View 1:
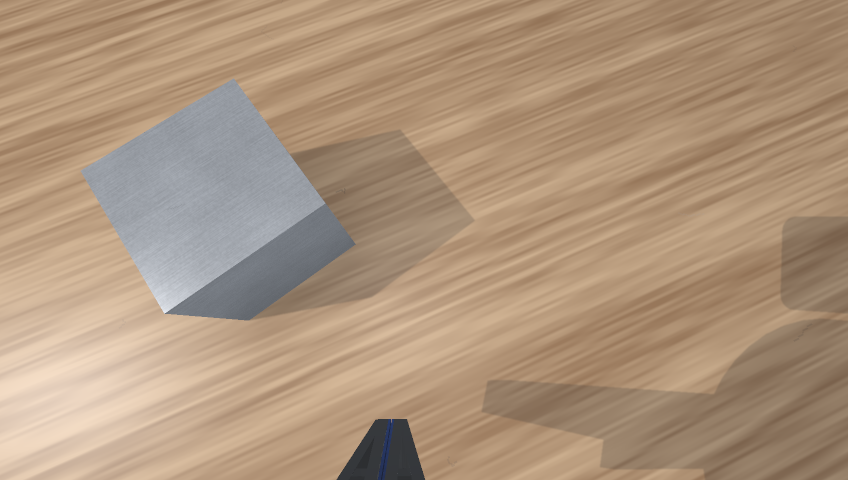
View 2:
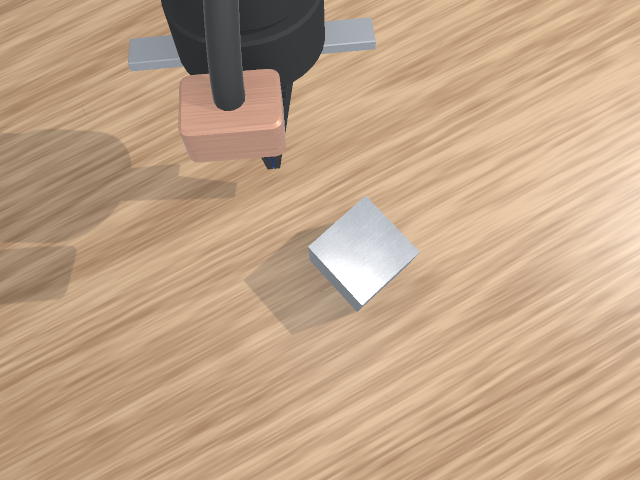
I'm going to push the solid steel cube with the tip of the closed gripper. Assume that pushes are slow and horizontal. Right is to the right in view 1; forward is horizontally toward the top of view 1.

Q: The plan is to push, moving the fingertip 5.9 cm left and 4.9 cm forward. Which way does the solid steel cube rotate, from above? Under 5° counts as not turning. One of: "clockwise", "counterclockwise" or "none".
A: clockwise
